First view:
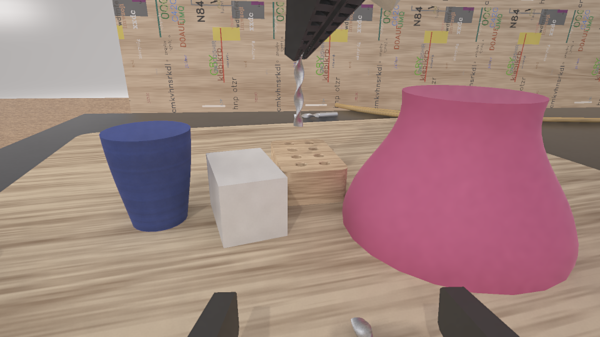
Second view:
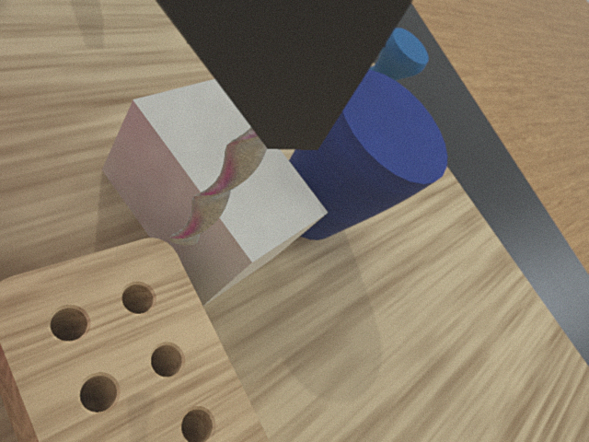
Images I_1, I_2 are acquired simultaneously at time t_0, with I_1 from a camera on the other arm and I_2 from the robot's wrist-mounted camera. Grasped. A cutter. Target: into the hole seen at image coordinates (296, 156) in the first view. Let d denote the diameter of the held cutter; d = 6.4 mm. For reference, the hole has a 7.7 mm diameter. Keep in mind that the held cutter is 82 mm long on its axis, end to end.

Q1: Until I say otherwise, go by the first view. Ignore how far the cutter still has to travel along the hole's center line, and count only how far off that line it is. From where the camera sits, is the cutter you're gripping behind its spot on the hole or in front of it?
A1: In front

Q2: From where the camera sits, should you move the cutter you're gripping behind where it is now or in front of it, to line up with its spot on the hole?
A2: Behind

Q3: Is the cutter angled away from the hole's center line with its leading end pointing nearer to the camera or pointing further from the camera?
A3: further

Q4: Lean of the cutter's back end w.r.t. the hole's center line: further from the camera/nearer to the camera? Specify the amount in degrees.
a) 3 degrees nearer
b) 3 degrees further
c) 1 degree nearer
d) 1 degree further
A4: a
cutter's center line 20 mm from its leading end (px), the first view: (298, 94)
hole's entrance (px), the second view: (167, 360)
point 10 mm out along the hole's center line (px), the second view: (182, 348)
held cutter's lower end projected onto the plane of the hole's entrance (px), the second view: (144, 287)
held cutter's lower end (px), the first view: (298, 125)
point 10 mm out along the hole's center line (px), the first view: (296, 143)
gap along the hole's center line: 27.3 mm
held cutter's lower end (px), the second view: (183, 239)
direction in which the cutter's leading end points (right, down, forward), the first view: [-0.02, 0.92, 0.40]
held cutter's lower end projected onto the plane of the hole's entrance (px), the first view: (297, 165)

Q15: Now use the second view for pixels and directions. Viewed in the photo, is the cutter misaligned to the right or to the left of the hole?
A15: Left

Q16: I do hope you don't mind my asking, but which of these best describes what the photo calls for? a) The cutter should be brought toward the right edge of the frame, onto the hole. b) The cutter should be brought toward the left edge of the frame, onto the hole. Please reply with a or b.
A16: a
